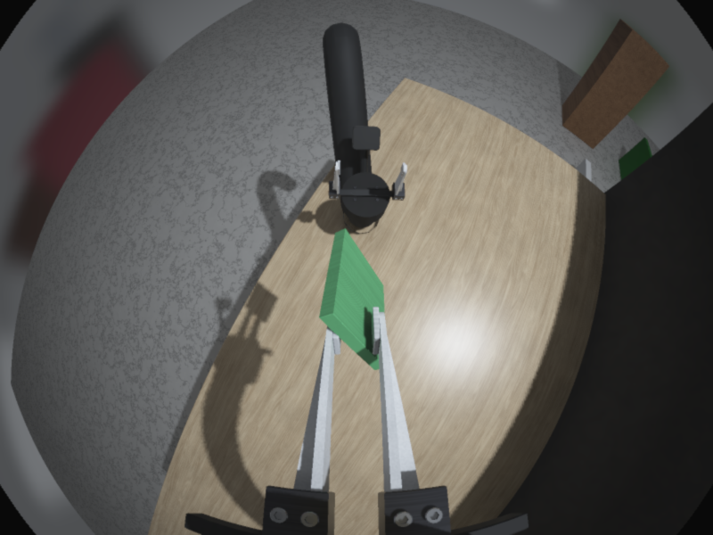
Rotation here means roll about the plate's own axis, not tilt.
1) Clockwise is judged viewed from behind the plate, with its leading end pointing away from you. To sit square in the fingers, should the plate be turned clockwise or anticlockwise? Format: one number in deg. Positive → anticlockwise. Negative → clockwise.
-29
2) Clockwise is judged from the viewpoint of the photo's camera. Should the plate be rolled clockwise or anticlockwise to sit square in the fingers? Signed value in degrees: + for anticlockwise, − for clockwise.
-29
